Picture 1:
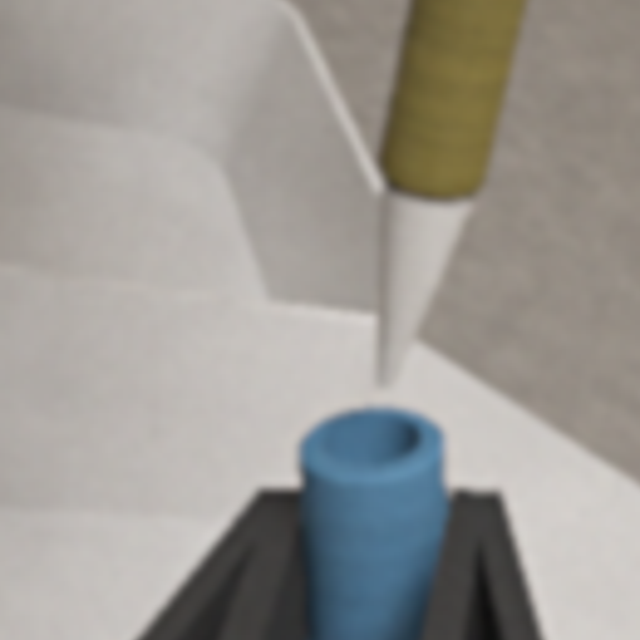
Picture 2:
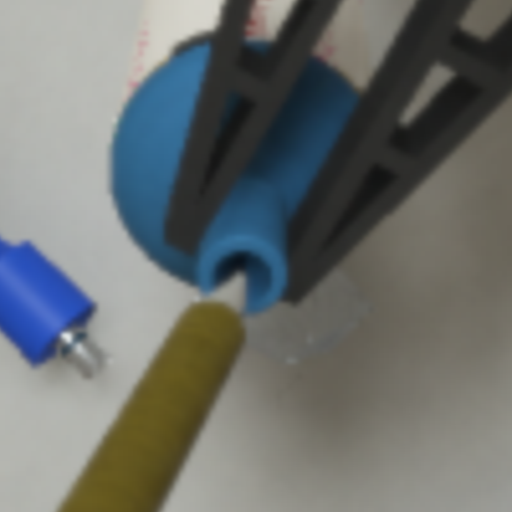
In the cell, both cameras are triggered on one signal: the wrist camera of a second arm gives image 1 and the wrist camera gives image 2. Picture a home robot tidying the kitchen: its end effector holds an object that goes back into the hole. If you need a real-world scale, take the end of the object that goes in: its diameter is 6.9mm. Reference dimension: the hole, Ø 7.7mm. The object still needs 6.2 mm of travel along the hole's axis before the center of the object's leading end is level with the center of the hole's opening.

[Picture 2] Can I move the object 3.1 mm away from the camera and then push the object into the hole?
No. Tilt the object's back end 10° right and 9° away from the camera, pivoting on its tip. Then make that move, and guide it straight in.
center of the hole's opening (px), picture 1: (372, 439)
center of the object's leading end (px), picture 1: (384, 384)
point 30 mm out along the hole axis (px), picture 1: (360, 71)
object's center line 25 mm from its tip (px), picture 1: (450, 83)
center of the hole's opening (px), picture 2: (242, 278)
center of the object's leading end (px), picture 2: (240, 280)
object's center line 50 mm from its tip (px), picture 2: (142, 454)
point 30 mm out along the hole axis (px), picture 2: (237, 407)
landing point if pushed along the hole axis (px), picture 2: (241, 256)
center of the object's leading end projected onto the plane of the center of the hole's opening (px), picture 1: (387, 457)
